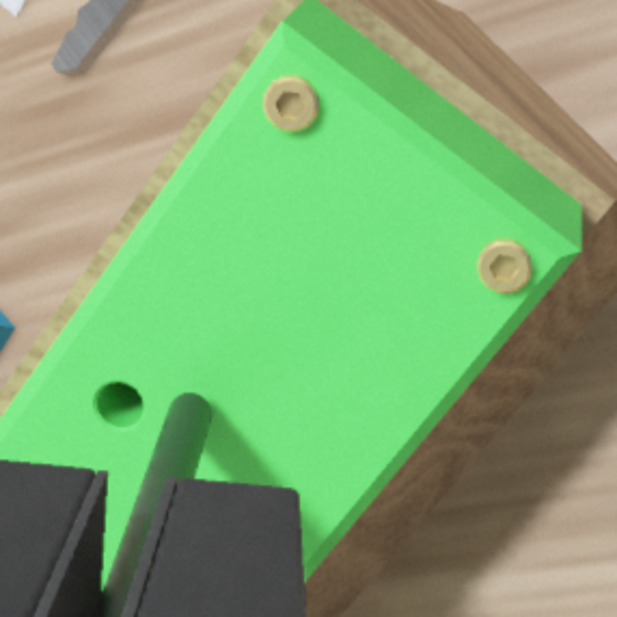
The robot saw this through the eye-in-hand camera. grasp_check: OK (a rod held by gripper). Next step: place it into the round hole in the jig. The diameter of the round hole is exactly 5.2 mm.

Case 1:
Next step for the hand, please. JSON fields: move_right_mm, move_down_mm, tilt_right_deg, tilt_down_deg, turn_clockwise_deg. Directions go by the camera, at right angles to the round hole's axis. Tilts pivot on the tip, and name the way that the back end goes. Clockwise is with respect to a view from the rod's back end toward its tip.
{"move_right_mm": -8.2, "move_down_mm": 0.3, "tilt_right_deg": -6, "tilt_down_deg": 3, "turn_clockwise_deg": 0}
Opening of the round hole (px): (119, 405)
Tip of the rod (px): (190, 412)
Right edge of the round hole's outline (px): (143, 406)
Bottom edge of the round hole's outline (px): (120, 428)
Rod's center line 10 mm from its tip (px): (180, 443)
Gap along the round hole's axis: 0.2 cm
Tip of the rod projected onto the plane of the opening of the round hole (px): (194, 406)
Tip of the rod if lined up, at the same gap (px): (115, 411)
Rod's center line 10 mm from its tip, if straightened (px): (170, 447)
